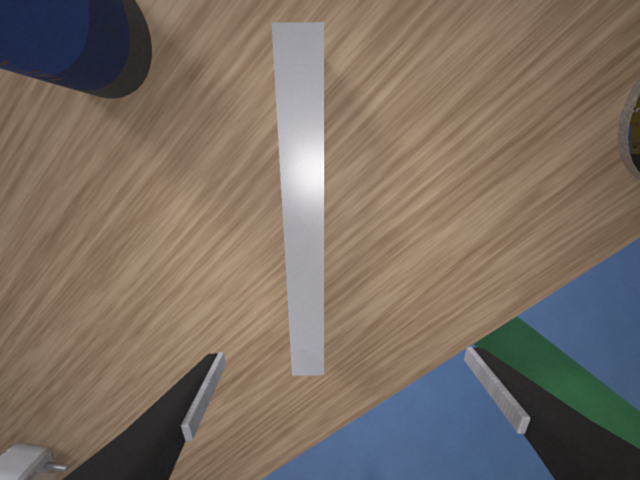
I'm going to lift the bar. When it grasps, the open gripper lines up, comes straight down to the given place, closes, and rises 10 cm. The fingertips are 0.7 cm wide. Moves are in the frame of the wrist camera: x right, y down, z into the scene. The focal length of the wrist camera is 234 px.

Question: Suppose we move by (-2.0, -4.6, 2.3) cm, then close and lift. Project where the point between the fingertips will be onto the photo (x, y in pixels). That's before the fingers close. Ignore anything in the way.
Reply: (302, 247)

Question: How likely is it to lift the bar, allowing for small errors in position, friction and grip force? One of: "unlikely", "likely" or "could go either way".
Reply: likely

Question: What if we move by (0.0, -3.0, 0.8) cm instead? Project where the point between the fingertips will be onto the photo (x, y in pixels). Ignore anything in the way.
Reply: (343, 283)

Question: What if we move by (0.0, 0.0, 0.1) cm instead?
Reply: (344, 354)

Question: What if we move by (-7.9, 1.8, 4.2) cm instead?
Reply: (207, 352)

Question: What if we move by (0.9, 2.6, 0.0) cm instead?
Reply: (367, 416)

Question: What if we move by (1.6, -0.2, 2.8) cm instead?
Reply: (368, 327)

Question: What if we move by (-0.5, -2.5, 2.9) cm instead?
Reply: (331, 284)

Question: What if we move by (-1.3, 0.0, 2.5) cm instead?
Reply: (315, 332)
